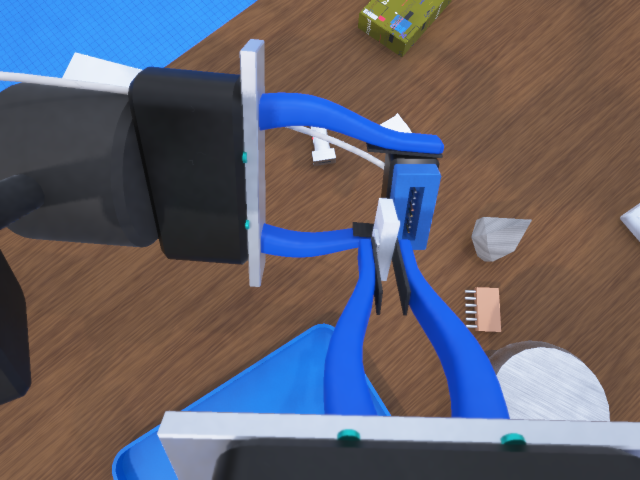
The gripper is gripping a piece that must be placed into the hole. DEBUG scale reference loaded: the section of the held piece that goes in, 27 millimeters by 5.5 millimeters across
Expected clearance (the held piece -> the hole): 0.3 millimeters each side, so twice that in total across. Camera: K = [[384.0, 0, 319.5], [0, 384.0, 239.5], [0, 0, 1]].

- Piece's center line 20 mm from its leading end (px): (385, 253)
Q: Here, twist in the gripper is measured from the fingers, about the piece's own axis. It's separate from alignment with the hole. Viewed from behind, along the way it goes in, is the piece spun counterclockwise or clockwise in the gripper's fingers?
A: clockwise
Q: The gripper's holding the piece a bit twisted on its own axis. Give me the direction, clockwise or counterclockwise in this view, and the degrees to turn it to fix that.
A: Counterclockwise, 5°
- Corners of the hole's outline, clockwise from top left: (409, 186), (424, 187), (414, 240), (401, 240)
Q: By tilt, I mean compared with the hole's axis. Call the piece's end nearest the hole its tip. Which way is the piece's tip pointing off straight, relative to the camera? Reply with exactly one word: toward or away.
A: away
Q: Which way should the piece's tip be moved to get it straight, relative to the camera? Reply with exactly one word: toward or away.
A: toward
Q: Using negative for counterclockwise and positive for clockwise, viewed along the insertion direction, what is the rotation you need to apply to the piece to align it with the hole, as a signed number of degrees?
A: -5°
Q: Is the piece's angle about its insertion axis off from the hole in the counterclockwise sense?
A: No.
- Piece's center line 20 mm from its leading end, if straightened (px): (385, 254)
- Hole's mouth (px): (412, 215)
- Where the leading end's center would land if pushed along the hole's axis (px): (379, 223)
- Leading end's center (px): (380, 225)
